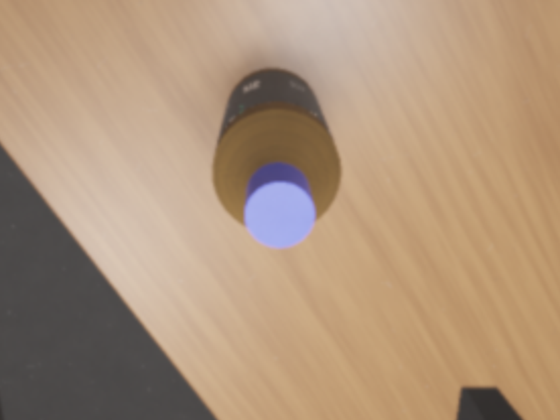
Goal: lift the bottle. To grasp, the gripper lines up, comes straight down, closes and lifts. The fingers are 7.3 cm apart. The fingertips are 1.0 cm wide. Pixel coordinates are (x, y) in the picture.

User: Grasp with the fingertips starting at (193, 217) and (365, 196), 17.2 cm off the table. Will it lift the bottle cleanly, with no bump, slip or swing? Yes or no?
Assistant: Yes
